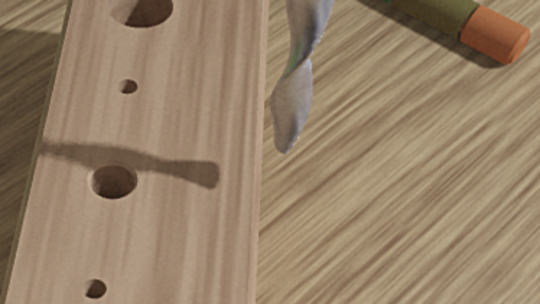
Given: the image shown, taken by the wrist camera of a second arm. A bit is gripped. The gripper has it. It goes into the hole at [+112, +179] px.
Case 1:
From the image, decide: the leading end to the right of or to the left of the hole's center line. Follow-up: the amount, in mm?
29.5 mm right
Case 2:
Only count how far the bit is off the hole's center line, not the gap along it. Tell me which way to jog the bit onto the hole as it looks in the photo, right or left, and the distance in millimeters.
Left, 29.5 millimeters
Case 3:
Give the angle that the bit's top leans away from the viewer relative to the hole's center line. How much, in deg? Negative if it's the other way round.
3
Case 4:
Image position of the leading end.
(282, 140)
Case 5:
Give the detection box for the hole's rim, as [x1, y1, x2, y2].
[89, 163, 134, 197]
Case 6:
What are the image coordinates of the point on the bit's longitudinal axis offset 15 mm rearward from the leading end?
(297, 62)
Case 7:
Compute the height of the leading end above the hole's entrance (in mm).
10.3
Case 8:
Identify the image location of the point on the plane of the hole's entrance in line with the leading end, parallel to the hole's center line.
(272, 182)
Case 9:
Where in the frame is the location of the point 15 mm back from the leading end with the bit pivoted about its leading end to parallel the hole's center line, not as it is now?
(300, 66)
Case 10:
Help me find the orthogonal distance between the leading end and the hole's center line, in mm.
29.6
